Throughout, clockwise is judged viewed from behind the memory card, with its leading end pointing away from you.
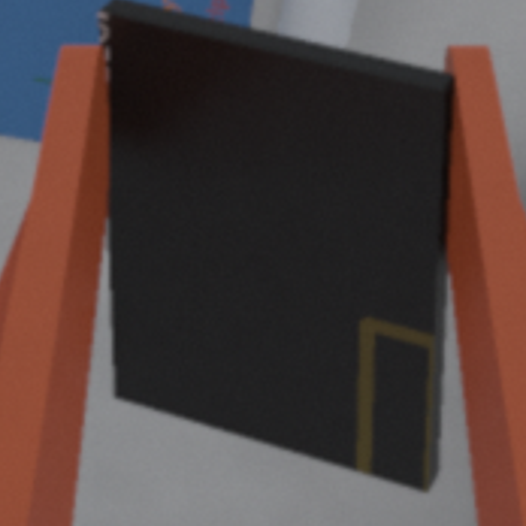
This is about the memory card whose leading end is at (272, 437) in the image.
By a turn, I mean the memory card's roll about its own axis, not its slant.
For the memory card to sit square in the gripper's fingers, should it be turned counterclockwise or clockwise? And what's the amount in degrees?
25 degrees counterclockwise

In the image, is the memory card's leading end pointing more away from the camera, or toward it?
Away
